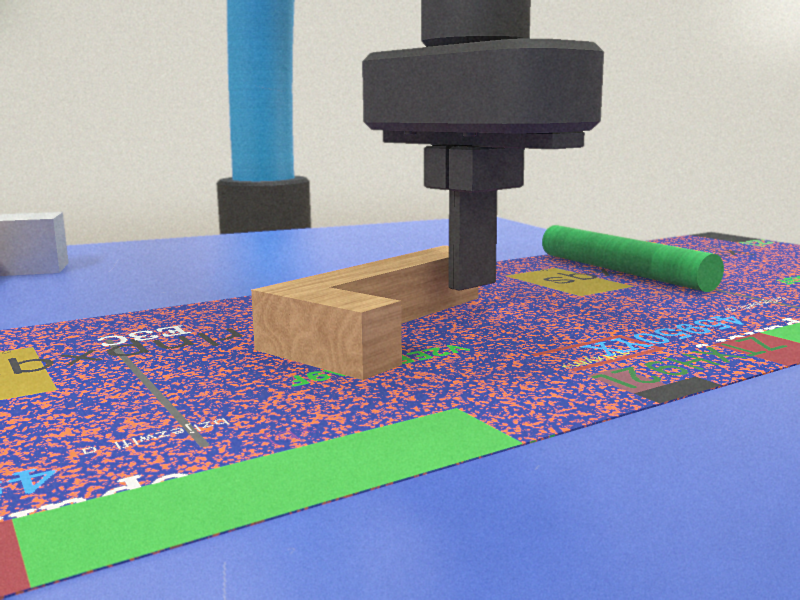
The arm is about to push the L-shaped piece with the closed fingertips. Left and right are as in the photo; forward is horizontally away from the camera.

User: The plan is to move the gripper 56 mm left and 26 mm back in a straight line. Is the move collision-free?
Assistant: No.
